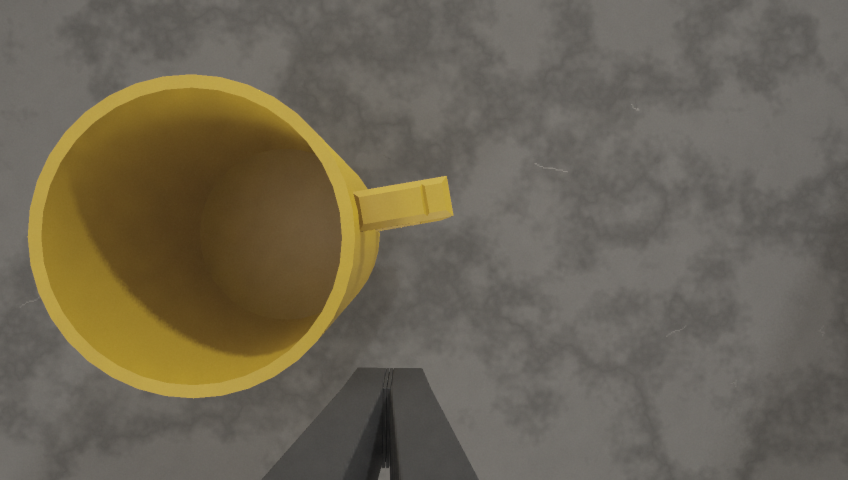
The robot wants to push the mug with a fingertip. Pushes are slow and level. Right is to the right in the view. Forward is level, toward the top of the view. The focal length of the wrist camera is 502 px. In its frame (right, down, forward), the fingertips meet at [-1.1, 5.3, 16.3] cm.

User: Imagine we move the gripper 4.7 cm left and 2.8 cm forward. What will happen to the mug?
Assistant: It slides, and turns clockwise by about 30° (seen from above).

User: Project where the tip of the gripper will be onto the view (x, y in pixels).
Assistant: [244, 317]

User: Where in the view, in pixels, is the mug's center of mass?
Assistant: [275, 232]

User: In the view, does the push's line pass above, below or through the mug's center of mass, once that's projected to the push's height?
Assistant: Below it
